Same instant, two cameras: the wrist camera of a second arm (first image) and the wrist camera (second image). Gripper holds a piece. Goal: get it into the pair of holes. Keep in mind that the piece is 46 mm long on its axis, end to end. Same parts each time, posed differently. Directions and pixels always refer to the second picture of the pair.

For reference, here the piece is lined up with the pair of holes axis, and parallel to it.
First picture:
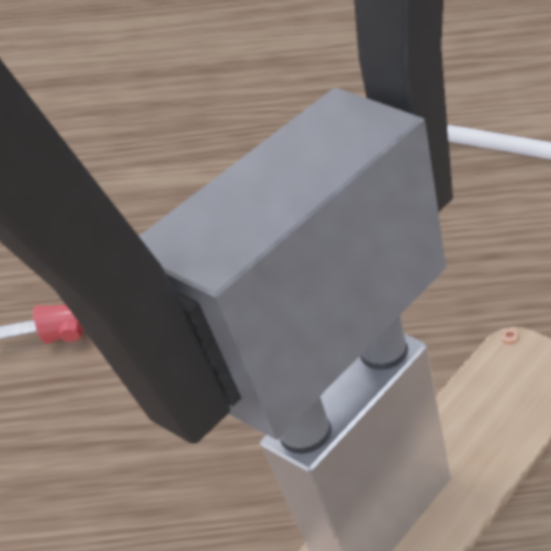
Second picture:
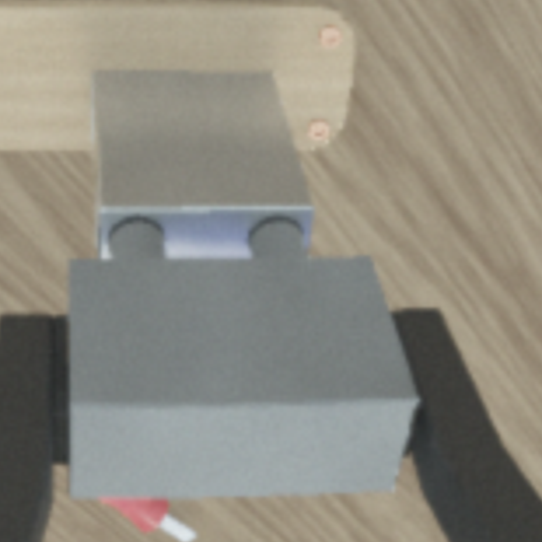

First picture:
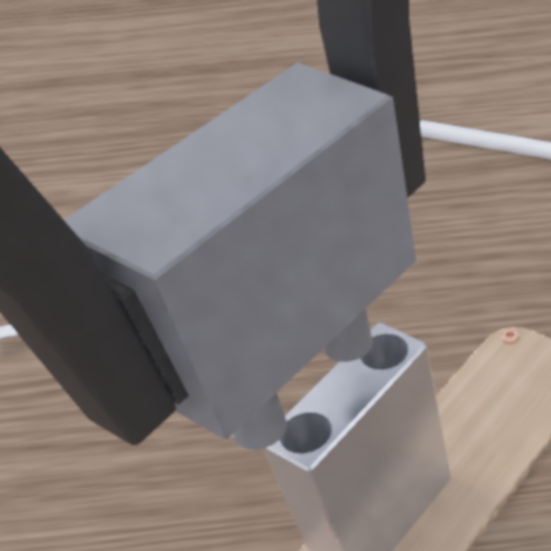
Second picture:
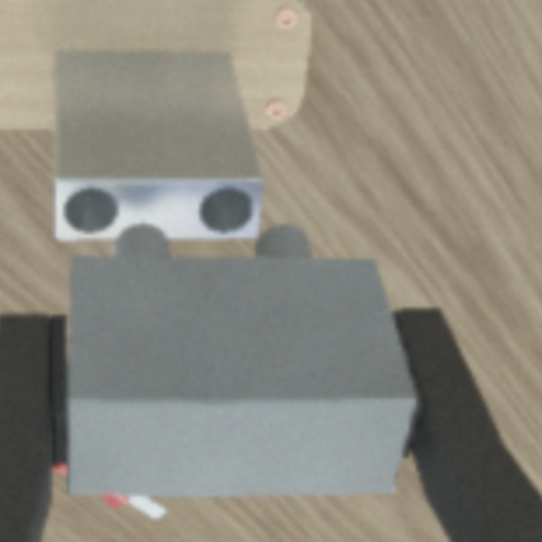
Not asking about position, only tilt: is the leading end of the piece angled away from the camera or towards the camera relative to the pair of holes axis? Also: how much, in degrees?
1 degree away
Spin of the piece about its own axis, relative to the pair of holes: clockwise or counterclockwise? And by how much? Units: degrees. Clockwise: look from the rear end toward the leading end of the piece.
0 degrees
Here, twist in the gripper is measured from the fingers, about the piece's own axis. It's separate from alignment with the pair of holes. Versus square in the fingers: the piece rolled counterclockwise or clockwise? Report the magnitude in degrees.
0 degrees
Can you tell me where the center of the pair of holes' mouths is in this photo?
[158, 211]
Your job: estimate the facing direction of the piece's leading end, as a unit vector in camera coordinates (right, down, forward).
[0.03, -0.53, 0.85]

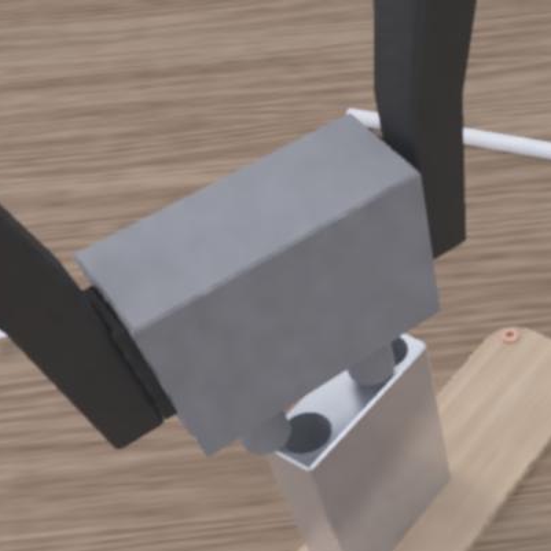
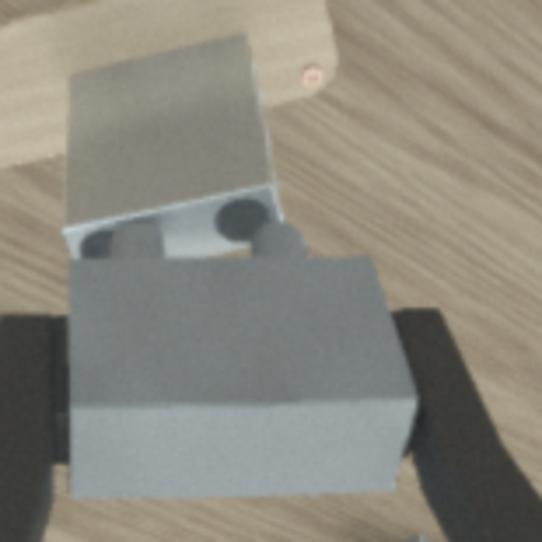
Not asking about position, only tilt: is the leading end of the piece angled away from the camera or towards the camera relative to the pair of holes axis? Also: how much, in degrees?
4 degrees away
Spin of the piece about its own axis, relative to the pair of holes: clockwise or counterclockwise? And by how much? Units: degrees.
18 degrees clockwise
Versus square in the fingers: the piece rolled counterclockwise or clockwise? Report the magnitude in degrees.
0 degrees
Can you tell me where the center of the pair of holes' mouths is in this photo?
[174, 236]
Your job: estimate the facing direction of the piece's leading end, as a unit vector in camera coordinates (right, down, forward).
[0.00, -0.54, 0.84]

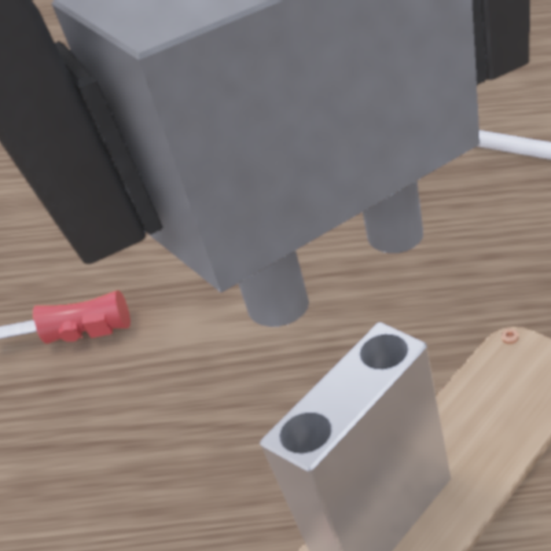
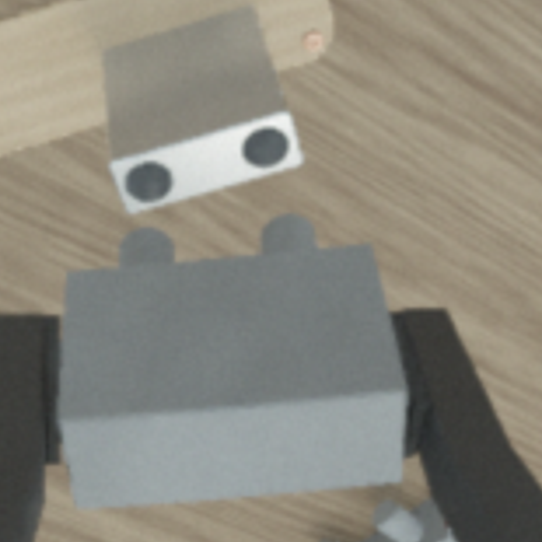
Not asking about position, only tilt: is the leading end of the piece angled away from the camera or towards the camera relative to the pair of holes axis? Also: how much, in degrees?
0 degrees
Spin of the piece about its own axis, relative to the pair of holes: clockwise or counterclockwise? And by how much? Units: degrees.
11 degrees clockwise
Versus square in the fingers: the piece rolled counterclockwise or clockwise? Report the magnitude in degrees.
8 degrees counterclockwise
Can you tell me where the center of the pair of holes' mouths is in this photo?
[207, 164]
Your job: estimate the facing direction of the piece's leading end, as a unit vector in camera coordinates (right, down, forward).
[0.05, -0.55, 0.83]
